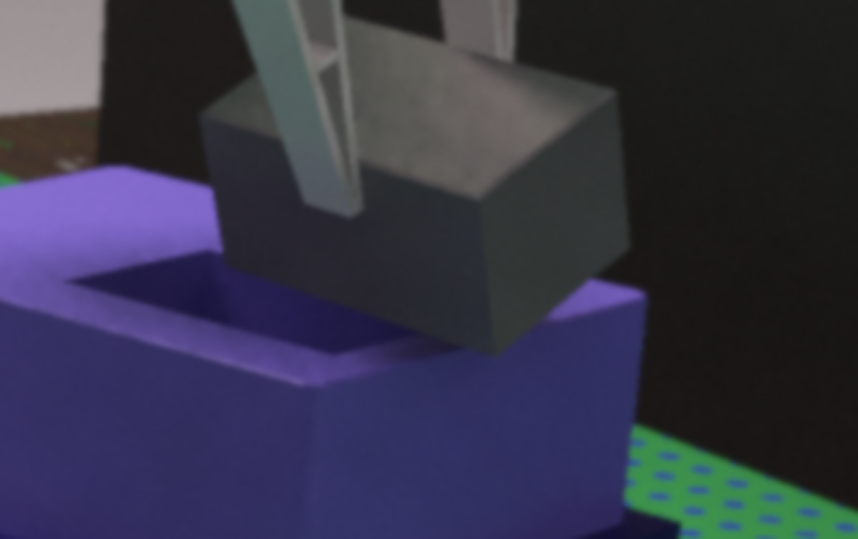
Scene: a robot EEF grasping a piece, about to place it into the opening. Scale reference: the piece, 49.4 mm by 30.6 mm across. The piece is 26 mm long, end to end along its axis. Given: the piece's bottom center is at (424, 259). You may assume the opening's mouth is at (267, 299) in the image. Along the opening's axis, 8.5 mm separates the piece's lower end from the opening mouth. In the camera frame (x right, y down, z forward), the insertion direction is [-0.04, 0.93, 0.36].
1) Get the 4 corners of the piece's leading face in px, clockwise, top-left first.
(229, 267), (358, 170), (624, 251), (495, 357)
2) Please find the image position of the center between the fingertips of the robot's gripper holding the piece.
(409, 148)
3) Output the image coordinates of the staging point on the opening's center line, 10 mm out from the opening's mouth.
(272, 232)
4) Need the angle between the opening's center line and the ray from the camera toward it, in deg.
75.8°
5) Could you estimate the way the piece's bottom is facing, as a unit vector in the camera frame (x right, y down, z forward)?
[0.19, 0.76, 0.62]
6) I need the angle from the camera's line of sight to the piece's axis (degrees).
57.7°
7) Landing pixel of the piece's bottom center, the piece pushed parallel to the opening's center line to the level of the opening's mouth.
(419, 317)
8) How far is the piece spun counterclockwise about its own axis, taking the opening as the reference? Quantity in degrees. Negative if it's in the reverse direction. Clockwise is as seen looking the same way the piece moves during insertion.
-0.9
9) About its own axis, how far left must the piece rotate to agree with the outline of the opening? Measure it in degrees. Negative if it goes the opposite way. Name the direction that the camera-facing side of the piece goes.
-0.9
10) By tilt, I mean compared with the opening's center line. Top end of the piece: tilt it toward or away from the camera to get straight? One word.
away
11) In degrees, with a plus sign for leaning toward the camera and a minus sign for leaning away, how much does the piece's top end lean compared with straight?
+19.2°
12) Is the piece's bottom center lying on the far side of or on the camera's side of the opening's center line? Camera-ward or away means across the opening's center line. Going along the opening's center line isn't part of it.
camera's side
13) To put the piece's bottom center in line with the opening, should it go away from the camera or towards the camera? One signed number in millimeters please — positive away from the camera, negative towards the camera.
5
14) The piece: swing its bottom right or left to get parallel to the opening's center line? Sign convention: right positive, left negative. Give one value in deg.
-10.5
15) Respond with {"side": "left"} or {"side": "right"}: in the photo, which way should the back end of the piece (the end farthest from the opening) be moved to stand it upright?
{"side": "right"}
